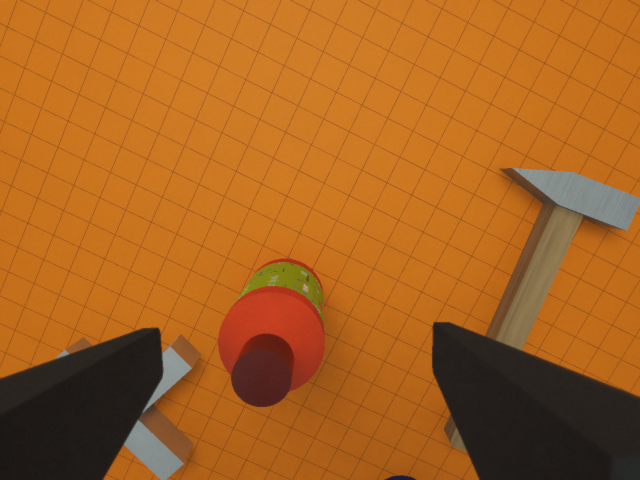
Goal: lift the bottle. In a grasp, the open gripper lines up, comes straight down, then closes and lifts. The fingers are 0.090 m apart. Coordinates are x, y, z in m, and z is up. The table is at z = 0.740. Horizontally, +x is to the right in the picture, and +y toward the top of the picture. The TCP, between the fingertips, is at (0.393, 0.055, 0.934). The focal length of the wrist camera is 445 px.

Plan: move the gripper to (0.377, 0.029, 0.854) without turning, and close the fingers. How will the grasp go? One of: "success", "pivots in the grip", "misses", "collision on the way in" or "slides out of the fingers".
success
